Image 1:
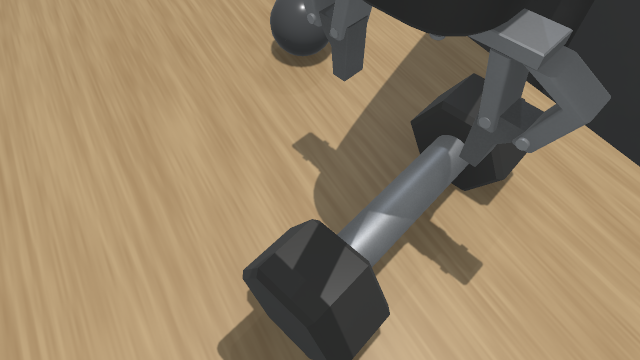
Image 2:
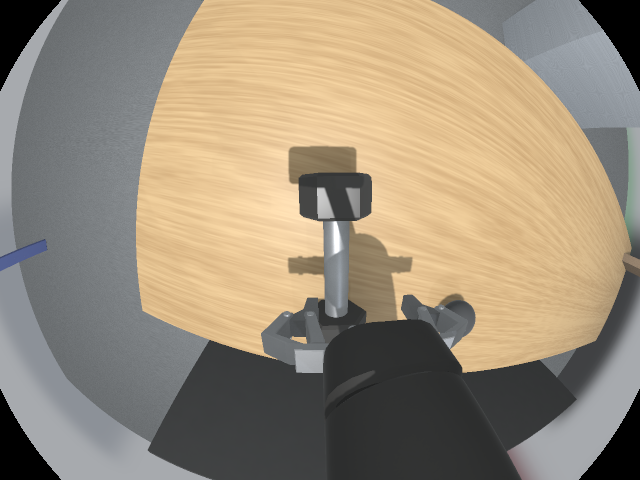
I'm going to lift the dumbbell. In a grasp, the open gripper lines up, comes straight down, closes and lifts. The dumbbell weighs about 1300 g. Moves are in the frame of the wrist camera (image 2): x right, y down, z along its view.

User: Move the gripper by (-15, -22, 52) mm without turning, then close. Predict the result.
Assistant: It's held firmly, and lifts cleanly.

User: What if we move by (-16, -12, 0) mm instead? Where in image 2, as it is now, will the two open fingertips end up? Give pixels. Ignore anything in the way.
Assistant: (296, 290) and (383, 289)

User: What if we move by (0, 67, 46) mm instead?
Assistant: (318, 352) and (381, 349)

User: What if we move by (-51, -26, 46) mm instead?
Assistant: (265, 264) and (335, 265)

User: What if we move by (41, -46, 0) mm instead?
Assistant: (372, 244) and (447, 244)
